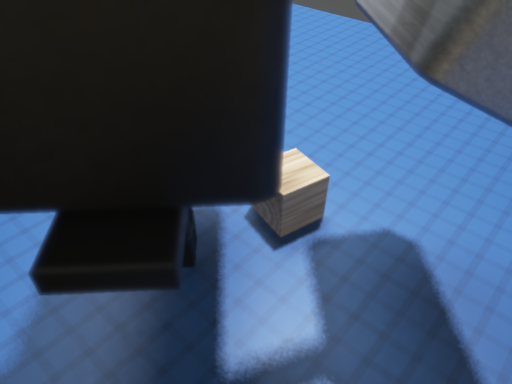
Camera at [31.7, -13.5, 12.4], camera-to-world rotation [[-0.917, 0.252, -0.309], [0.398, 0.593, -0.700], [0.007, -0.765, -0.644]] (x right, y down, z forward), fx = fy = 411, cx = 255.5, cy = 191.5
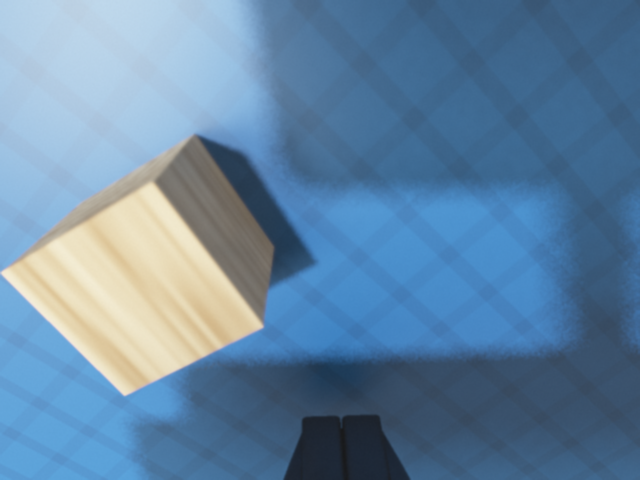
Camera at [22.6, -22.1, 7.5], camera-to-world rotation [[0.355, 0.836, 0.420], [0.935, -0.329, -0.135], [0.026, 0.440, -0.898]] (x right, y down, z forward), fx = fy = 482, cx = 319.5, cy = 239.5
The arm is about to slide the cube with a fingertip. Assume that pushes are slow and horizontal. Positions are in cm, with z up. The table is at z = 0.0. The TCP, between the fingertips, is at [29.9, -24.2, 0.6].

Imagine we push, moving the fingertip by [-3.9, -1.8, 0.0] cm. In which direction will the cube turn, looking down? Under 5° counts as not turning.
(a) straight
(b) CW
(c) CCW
b

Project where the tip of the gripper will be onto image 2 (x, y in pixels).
[162, 304]

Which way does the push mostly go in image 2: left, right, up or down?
left

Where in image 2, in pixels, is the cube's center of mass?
[161, 257]

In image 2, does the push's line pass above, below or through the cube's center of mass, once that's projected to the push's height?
Below it
